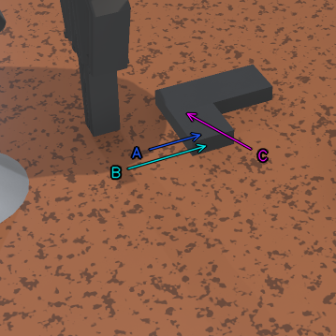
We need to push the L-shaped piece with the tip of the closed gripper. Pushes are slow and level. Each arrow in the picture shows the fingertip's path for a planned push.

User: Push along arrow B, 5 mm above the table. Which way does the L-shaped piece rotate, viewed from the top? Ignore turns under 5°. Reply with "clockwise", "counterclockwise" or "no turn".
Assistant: counterclockwise

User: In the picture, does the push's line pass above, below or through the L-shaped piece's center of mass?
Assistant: Below it
